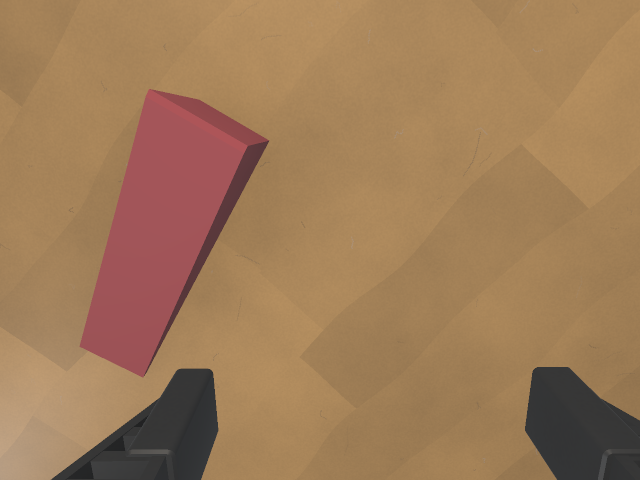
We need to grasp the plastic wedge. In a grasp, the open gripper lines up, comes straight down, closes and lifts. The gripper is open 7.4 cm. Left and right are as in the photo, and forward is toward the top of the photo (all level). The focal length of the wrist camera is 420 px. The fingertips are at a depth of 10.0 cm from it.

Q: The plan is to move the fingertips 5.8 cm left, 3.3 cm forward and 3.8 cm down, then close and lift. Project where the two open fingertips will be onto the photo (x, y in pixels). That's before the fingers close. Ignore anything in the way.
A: (52, 228) and (292, 226)

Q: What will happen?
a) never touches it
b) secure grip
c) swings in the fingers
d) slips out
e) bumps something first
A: b

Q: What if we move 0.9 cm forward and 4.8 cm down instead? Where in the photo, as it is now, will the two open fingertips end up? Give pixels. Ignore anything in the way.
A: (250, 290) and (465, 288)

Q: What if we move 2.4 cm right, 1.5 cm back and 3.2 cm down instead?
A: (319, 378) and (551, 377)
